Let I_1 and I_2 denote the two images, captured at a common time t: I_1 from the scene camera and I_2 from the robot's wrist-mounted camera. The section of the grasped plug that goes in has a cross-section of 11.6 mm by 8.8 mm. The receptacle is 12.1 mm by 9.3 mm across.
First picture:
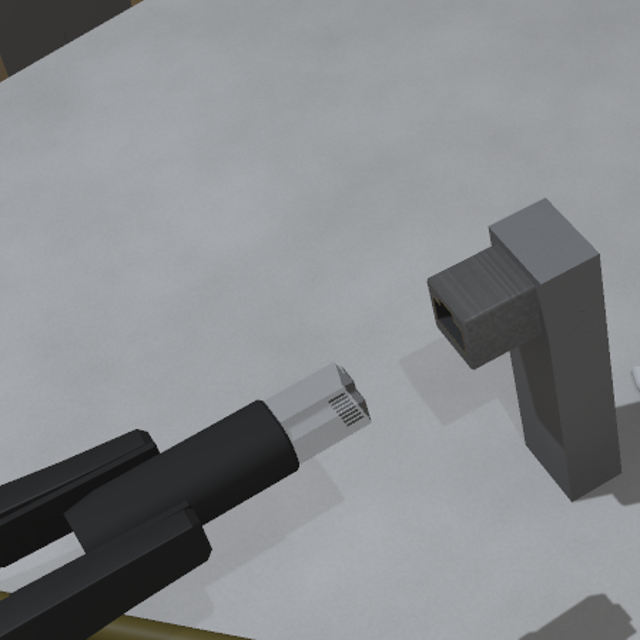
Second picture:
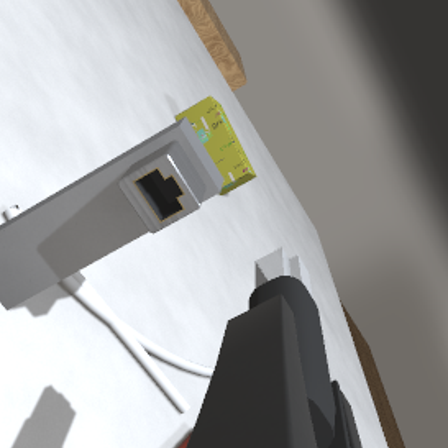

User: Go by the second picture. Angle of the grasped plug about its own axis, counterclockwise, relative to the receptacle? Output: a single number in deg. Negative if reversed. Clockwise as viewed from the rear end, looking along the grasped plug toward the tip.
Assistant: 0

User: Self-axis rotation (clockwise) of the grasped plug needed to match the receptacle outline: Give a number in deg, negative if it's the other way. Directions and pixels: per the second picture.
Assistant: 0

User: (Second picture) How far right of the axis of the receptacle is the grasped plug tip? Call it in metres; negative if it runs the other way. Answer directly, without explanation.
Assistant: 0.0323

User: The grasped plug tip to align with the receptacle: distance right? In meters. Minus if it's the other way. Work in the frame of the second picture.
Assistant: -0.0323

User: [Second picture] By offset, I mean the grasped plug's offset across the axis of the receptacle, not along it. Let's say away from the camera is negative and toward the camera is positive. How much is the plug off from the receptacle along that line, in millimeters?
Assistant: -1.1 mm

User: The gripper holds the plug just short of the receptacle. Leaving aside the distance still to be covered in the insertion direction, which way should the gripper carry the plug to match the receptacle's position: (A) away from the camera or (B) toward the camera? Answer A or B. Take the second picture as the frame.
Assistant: B

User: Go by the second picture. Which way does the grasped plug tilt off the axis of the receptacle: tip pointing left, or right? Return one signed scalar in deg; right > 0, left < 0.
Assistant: -1
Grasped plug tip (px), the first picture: (353, 391)
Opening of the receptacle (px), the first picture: (449, 325)
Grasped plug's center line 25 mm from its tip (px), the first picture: (229, 462)
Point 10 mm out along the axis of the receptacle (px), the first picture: (407, 346)
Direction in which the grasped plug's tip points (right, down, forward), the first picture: [0.80, -0.45, 0.39]
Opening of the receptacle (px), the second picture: (159, 195)
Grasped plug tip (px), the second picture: (281, 274)
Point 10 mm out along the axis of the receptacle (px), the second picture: (152, 207)
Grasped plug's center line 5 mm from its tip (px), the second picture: (282, 284)
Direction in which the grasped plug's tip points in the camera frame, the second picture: [-0.04, -0.46, 0.89]
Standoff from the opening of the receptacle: 0.0297 m
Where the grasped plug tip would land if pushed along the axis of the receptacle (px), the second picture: (279, 229)
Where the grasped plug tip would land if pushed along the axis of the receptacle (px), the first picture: (492, 318)
